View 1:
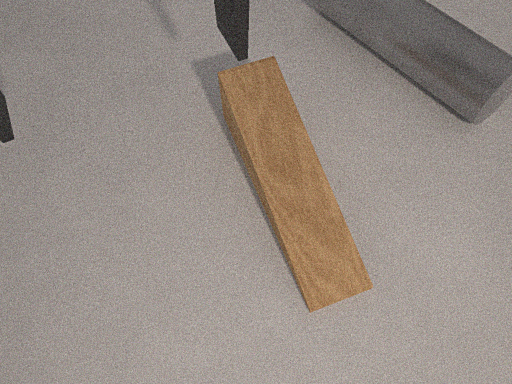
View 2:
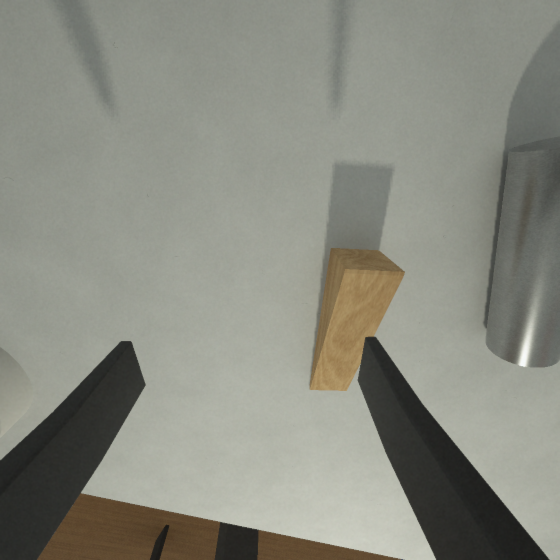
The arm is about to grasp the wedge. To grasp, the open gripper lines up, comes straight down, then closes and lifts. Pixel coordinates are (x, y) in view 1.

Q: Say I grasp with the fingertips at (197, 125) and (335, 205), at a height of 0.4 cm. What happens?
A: A finger hits the wedge on the way in.
